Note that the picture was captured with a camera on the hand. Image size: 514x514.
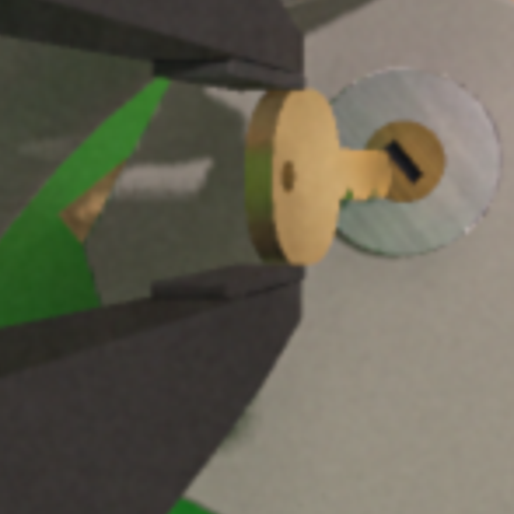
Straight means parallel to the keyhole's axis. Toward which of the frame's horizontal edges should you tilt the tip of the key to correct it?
Toward the top edge

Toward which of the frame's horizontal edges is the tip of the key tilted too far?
Toward the bottom edge

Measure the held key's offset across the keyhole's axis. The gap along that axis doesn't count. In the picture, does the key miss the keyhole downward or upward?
It misses downward in the picture.

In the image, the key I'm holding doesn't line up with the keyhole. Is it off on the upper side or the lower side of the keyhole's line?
lower

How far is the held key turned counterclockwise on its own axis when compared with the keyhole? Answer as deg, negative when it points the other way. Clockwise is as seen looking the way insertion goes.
-39

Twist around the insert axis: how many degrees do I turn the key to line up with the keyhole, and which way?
39°, counterclockwise

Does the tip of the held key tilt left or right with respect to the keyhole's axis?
right

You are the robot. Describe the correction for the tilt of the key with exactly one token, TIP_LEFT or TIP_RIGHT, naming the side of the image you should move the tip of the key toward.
TIP_LEFT
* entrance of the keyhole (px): (403, 161)
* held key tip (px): (383, 175)
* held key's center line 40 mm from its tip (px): (283, 176)
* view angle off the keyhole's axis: 11°

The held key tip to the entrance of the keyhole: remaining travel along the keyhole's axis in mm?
Can't tell exactly from nearly end-on: roughly 0 to 5 mm. A side view would help.
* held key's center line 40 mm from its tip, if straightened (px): (314, 188)
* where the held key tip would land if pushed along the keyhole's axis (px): (386, 174)
